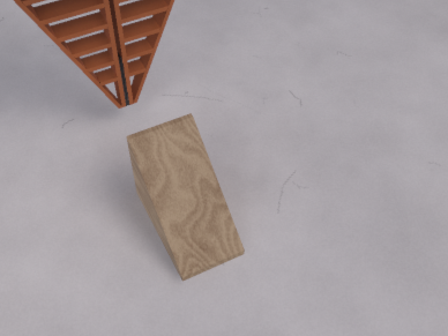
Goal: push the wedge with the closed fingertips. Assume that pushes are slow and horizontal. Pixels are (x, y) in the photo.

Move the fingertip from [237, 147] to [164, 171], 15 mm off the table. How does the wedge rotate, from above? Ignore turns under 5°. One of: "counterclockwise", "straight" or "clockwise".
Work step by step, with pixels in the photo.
In the photo, it goes mostly left.
The center of mass is at [180, 192]. Projected to the push's height, it's at [179, 187].
The push's line passes above the center of mass.
Pushing left, above the center of mass, turns it counterclockwise.
Answer: counterclockwise
